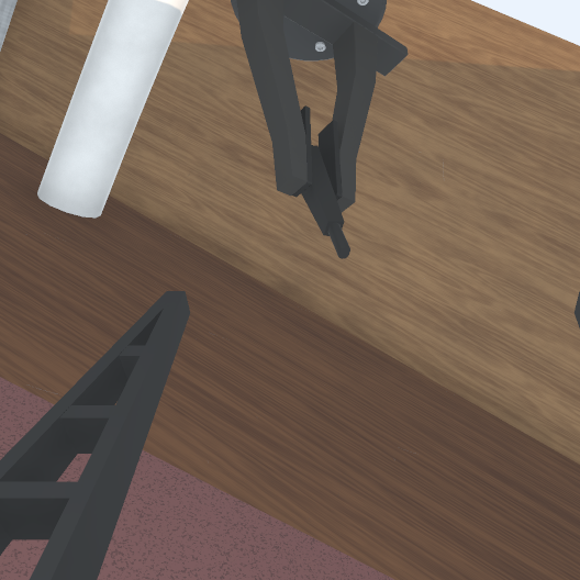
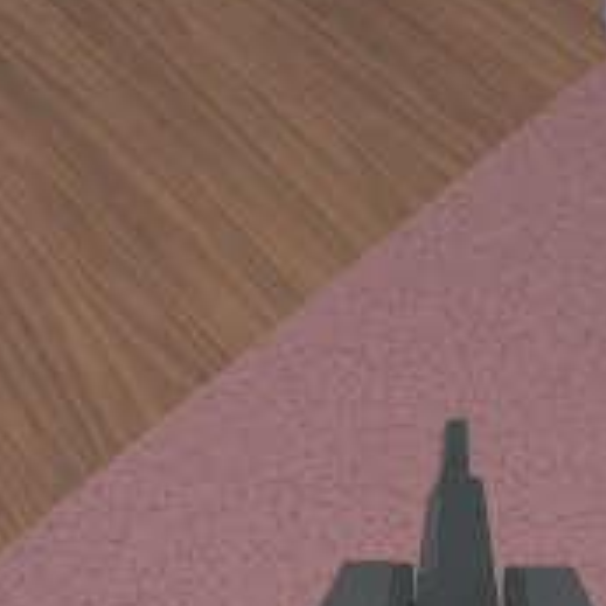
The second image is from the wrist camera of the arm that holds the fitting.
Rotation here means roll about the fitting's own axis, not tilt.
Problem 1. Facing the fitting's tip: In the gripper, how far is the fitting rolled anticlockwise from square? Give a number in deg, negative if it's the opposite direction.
19
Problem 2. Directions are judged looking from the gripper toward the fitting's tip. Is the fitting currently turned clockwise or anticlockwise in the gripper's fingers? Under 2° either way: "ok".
clockwise
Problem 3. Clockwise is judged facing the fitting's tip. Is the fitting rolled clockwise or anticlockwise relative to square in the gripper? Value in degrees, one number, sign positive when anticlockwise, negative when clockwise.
19
